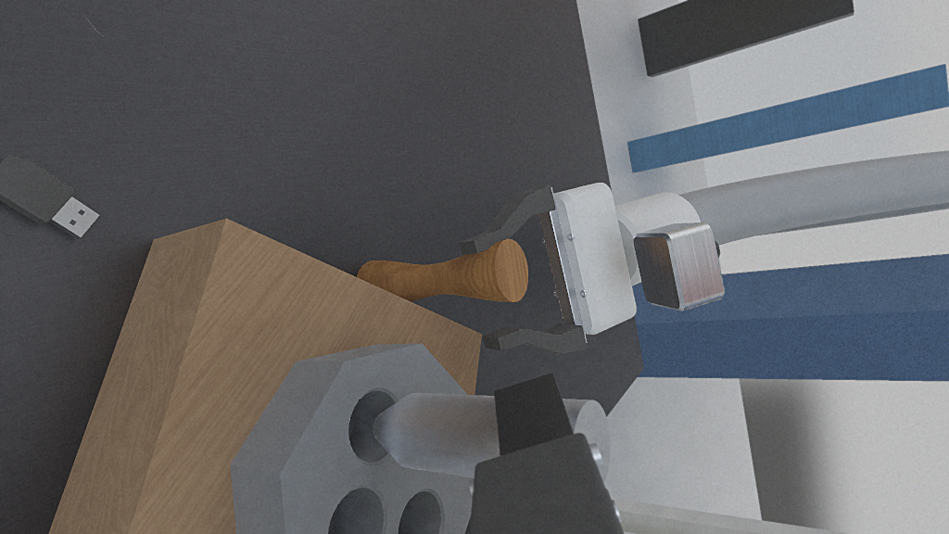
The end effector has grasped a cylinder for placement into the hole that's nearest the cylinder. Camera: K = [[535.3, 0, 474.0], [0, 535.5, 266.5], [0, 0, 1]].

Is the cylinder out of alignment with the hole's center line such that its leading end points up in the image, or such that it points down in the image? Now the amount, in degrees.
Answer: 0°
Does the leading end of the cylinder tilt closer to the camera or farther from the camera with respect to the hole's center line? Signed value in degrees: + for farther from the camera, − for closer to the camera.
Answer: 0
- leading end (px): (383,426)
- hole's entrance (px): (377,426)
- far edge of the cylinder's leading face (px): (393,427)
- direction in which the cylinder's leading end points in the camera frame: [-0.81, 0.10, 0.58]
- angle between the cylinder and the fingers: 58°
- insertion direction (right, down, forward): [-0.81, 0.10, 0.58]
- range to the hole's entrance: 23.1 cm
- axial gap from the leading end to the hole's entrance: 3.3 mm
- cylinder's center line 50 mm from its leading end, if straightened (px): (485,436)
